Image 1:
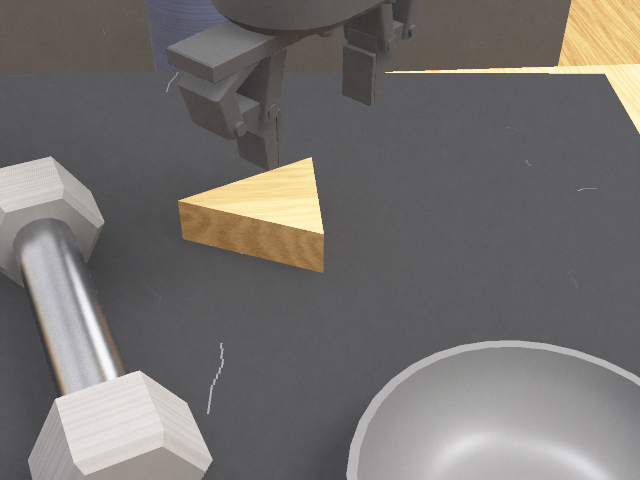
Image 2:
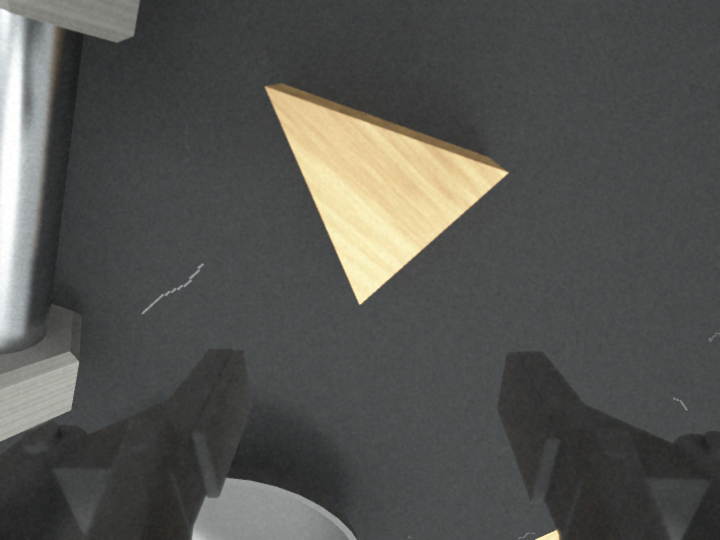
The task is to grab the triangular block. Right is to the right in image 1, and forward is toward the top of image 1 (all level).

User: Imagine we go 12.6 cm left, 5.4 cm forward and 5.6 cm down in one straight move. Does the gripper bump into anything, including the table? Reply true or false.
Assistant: true
